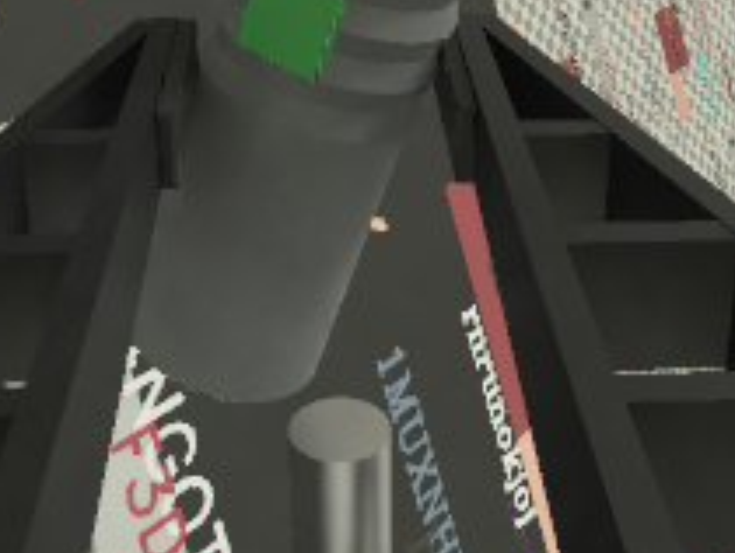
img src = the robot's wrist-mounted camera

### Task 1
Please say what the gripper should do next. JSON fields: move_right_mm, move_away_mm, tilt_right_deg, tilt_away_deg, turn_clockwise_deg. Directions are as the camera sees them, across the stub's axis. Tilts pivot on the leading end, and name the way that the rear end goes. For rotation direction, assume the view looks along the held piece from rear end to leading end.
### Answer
{"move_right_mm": 8.8, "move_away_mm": -3.0, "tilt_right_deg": -18, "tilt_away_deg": 3, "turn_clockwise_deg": 0}

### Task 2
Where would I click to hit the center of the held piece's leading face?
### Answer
[221, 336]

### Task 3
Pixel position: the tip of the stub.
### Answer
[339, 429]

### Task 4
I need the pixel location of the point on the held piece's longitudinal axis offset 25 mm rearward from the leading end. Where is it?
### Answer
[320, 50]

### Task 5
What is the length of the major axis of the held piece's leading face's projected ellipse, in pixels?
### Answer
198 px

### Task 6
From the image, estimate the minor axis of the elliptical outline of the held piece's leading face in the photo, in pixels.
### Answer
118 px

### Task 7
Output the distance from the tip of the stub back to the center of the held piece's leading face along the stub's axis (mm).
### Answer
6.7 mm

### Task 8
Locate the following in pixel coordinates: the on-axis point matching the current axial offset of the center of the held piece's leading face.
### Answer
[339, 354]

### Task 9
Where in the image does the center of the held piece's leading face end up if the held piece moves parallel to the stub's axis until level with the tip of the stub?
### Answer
[224, 410]
